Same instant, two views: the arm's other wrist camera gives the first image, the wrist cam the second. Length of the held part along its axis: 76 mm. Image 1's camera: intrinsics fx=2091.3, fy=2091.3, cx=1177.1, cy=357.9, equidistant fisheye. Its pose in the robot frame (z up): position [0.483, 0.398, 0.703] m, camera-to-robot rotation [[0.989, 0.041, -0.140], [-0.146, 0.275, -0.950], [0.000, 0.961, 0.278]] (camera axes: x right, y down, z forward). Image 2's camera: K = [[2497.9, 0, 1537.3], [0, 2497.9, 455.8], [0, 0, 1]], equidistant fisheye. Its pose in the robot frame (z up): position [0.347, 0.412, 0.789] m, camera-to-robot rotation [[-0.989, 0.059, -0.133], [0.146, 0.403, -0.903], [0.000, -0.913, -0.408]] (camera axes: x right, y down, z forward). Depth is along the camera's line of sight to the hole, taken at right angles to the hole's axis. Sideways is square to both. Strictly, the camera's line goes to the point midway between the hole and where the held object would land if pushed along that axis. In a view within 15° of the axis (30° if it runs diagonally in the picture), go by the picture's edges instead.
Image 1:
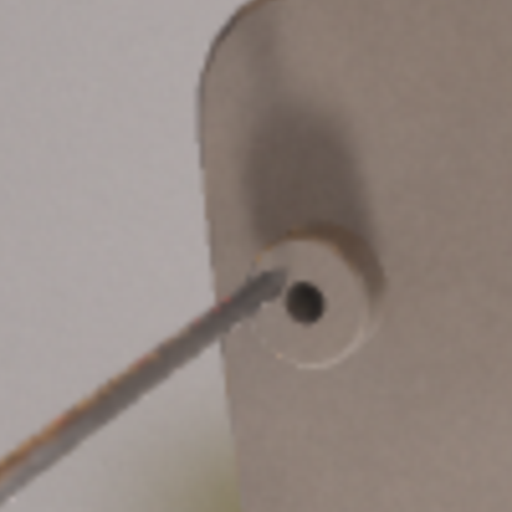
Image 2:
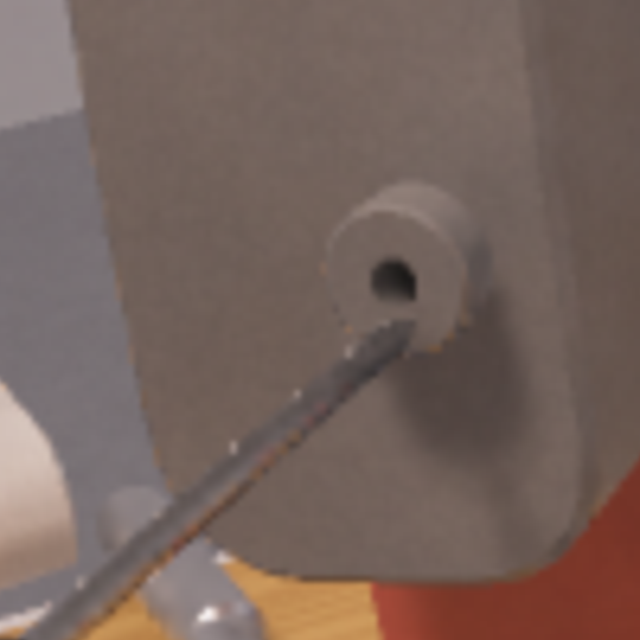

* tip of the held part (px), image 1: (288, 271)
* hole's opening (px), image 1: (304, 302)
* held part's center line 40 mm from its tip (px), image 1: (14, 471)
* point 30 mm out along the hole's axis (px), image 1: (124, 425)
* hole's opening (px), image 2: (393, 283)
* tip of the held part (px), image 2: (413, 320)
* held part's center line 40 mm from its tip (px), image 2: (119, 576)
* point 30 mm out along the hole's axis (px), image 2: (171, 482)
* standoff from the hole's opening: 0.2 mm
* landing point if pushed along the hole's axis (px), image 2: (414, 319)
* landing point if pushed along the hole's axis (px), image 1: (288, 271)
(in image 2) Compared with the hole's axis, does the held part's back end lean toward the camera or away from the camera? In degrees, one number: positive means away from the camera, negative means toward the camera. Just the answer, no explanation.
-3
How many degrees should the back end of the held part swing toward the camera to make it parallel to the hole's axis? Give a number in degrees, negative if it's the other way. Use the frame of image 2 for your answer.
-3
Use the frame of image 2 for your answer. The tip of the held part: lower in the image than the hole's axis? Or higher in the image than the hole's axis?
lower
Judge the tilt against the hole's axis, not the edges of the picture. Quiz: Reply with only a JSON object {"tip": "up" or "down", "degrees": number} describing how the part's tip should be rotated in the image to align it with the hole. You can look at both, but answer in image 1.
{"tip": "down", "degrees": 2}
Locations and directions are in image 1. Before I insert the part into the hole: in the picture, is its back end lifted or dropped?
Dropped
